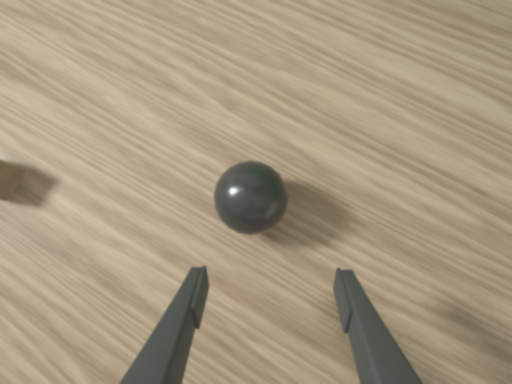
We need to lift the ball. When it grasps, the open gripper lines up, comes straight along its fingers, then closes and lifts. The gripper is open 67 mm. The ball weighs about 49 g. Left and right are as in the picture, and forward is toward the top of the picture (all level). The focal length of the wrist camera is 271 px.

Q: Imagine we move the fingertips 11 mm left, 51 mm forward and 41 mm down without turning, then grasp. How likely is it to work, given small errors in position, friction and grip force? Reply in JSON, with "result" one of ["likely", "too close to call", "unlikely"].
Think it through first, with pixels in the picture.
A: Open fingertips: (209, 198) and (301, 199)
Their height above the table: 27 mm
Way in: clear.
The fingers overlap it by 26 mm from their tips.
Width at the pads: 53 mm
Once gripped, the pads press on it about 15° from head-on.
Weight: about 49 g
Center of mass: (250, 197)
The pads can hold that.
Answer: {"result": "likely"}
